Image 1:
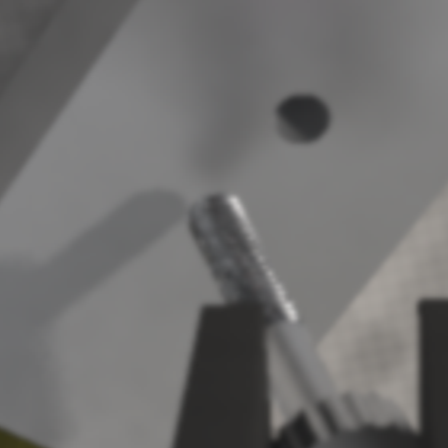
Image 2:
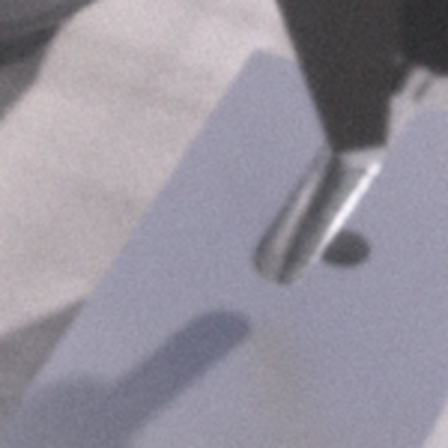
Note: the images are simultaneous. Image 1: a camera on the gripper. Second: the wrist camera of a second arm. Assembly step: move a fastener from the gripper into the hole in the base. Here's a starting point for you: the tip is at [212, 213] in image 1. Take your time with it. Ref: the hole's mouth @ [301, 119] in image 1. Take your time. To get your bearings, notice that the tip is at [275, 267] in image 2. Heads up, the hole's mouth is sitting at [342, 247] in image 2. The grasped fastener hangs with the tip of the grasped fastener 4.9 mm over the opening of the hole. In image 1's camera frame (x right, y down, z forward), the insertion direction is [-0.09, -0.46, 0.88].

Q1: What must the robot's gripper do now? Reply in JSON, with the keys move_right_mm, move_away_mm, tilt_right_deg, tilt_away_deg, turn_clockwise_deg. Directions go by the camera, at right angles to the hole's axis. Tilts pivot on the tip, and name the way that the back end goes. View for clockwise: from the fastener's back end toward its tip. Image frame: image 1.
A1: {"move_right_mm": 8.5, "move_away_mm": -6.0, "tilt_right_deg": -17, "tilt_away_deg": -8, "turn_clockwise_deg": 0}
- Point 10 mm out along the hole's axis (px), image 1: [308, 177]
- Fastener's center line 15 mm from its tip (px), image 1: [269, 323]
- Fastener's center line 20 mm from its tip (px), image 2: [368, 128]
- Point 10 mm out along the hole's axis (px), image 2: [353, 171]
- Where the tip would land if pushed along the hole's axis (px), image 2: [270, 304]
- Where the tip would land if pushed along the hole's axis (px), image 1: [211, 184]
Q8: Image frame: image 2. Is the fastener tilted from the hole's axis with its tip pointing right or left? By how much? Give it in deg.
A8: 18 degrees left
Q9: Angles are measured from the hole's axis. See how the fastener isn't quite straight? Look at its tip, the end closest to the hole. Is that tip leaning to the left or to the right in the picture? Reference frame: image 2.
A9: Left
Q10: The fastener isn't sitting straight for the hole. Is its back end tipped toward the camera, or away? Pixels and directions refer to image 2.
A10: Toward
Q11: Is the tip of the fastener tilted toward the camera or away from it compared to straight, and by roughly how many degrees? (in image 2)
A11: Away from the camera, 2°
